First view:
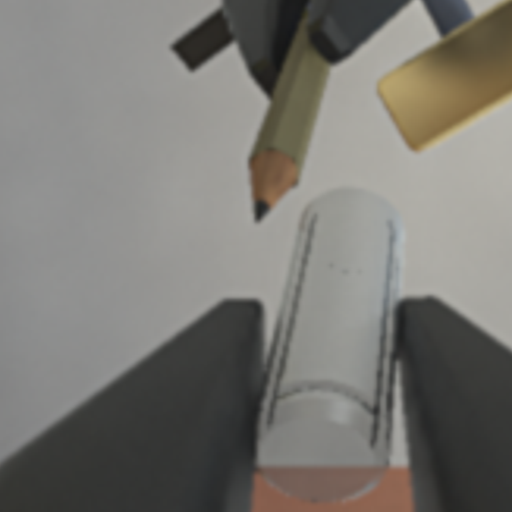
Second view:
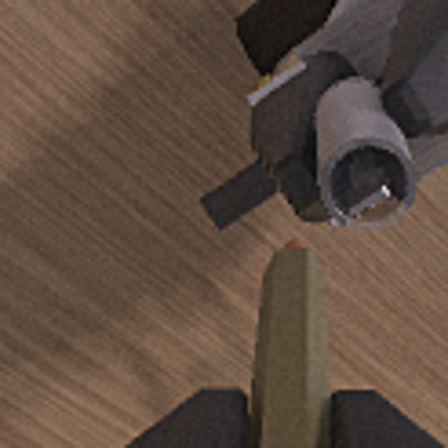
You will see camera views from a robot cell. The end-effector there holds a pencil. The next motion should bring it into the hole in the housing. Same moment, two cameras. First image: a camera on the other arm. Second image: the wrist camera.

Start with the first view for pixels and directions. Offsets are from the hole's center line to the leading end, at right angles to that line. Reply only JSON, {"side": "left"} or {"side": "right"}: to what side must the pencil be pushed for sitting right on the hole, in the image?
{"side": "right"}
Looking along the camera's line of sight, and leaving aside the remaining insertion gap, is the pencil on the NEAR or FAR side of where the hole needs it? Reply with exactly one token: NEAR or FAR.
FAR
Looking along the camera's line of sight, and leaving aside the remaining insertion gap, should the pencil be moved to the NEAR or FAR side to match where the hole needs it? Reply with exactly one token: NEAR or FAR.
NEAR
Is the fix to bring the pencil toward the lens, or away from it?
Toward the lens, 3 mm.
